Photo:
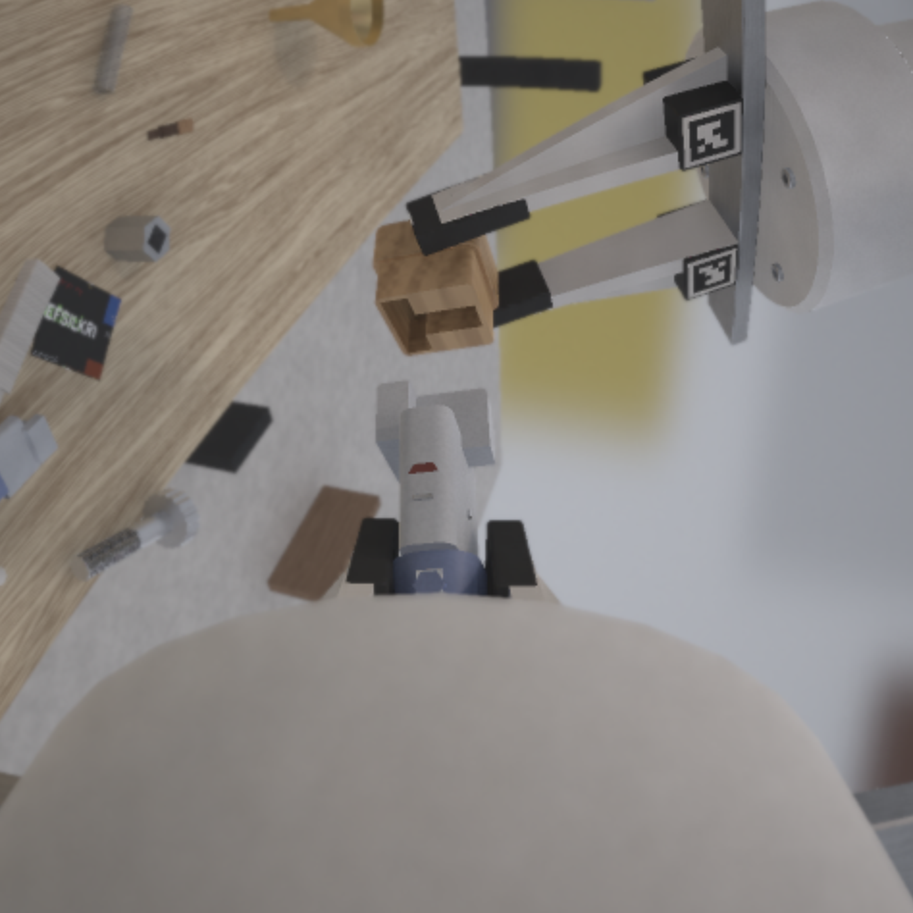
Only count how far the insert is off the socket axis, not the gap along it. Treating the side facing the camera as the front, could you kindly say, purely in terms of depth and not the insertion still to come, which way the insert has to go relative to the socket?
Toward the back
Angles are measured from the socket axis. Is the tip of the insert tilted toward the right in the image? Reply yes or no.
no
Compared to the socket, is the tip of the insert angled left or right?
Left.
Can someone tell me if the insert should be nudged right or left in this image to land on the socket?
It should be nudged left.
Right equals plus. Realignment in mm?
-1 mm
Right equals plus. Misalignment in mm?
1 mm
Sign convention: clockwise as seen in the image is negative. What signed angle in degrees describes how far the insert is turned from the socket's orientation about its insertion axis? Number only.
-4
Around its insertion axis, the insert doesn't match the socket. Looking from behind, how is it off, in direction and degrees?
Clockwise by 4°
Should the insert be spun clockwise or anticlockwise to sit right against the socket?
anticlockwise
